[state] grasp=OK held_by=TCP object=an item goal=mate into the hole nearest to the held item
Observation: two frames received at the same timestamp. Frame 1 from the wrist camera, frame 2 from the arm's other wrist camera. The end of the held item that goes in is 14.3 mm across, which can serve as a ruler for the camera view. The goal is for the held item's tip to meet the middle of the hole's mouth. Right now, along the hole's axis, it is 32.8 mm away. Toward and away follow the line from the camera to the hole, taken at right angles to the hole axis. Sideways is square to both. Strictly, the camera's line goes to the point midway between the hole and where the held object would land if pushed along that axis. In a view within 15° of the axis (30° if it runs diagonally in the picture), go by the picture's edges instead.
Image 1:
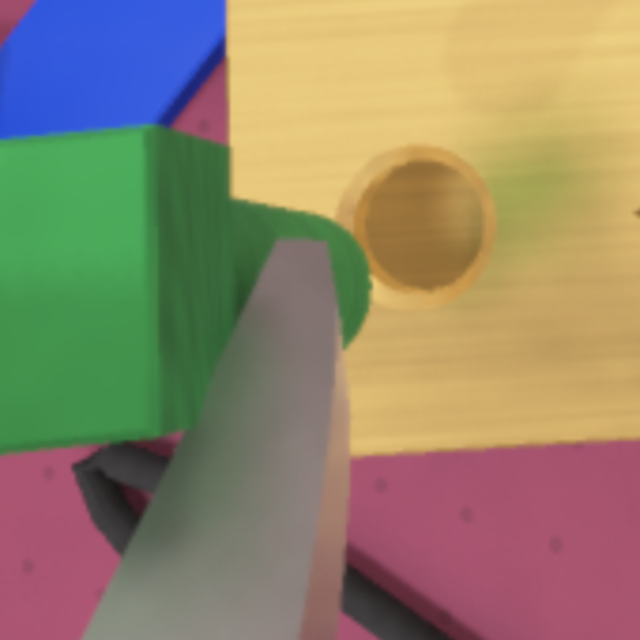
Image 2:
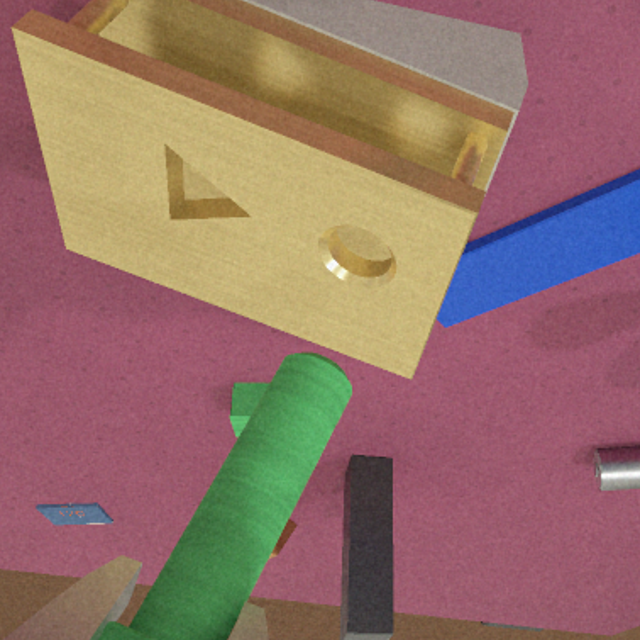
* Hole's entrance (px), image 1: [415, 227]
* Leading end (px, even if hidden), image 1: [297, 291]
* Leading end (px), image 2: [322, 369]
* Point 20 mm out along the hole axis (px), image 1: [369, 240]
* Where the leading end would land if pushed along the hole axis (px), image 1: [384, 261]
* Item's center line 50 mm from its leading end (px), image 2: [187, 616]
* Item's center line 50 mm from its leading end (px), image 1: [130, 292]
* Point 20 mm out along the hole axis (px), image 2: [325, 324]
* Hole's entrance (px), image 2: [357, 257]

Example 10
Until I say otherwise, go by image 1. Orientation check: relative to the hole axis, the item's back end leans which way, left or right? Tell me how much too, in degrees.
Right, 3.8 deg

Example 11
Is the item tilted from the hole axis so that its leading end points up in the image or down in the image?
Down

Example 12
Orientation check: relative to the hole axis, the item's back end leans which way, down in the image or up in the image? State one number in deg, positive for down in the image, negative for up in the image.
-5.6
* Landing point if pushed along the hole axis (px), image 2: [375, 253]

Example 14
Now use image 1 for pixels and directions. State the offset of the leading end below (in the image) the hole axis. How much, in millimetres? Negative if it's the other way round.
3.7
